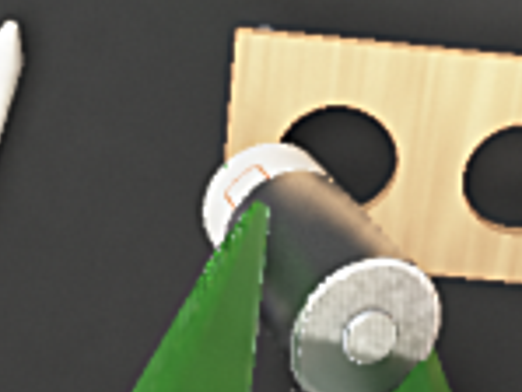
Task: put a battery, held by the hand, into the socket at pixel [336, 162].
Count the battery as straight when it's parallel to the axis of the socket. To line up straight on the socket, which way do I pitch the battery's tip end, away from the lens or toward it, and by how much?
Toward the lens, 2°
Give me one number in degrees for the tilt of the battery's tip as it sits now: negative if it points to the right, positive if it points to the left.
+22°
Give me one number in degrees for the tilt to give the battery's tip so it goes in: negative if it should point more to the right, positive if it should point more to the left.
-22°
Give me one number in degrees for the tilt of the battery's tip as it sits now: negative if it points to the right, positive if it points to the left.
+22°
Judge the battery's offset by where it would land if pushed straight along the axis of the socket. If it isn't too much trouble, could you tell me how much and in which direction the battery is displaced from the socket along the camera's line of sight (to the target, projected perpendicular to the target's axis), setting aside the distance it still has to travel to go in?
4 mm away from the camera
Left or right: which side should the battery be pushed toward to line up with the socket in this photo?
right
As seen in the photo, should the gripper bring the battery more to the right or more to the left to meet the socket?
It should bring it more to the right.
